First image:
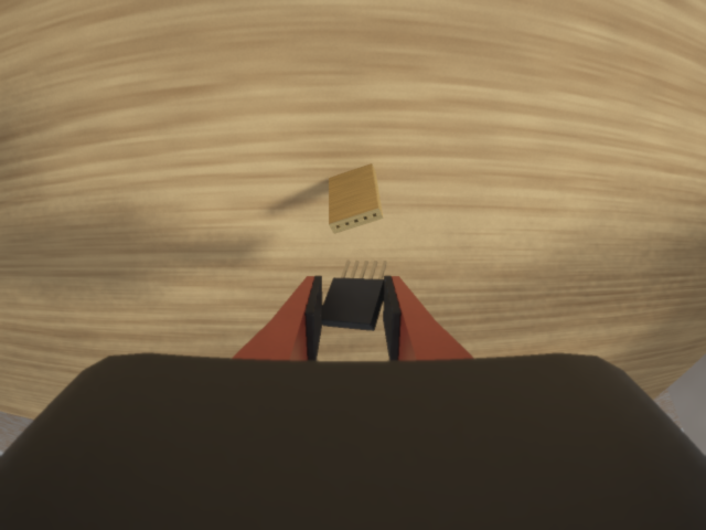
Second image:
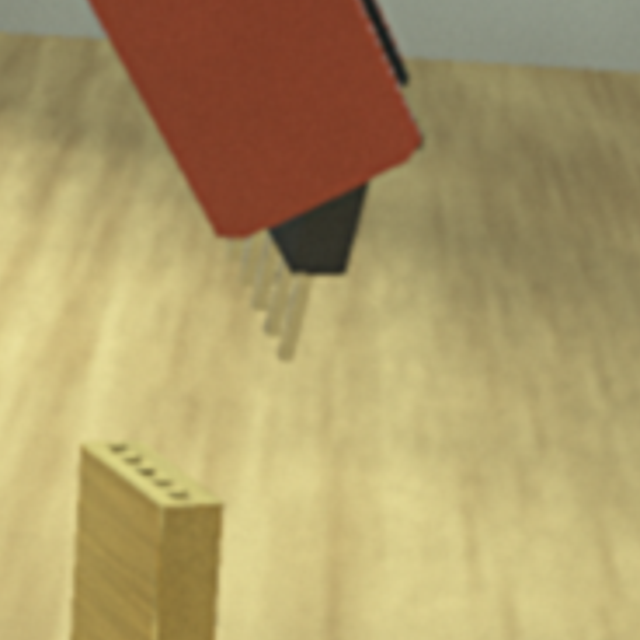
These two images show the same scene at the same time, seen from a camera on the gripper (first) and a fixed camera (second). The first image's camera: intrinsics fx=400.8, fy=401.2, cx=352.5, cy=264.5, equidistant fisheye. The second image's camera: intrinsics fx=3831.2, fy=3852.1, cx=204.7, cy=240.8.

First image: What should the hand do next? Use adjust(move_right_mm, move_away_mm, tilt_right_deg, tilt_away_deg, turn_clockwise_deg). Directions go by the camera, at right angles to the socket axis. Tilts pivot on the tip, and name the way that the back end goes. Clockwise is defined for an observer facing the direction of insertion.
adjust(-2.6, -7.8, 20, -7, -1)
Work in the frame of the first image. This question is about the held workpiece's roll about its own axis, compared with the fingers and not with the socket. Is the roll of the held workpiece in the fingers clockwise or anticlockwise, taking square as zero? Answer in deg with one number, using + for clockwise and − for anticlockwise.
-20.3
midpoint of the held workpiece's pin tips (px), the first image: (366, 261)
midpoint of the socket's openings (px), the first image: (355, 221)
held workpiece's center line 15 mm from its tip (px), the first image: (354, 297)
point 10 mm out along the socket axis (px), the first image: (357, 240)
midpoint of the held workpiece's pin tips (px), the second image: (257, 307)
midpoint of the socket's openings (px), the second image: (150, 471)
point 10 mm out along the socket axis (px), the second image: (157, 345)
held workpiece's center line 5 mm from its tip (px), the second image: (270, 253)
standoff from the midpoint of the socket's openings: 12.7 mm
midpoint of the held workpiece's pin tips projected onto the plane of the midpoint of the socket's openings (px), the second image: (248, 467)
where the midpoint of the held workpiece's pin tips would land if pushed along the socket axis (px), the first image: (364, 236)
